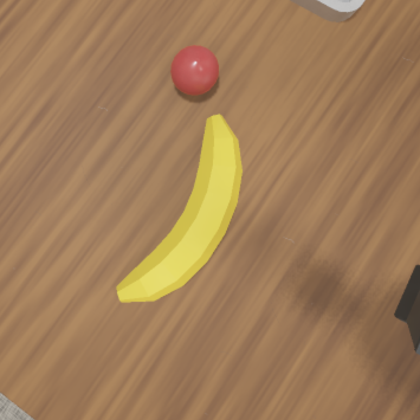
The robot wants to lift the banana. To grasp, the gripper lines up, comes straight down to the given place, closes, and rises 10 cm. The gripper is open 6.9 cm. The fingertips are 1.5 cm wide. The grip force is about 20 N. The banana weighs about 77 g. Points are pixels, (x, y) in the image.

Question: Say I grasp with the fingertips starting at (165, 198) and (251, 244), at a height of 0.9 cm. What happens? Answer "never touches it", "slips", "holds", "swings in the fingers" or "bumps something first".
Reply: holds
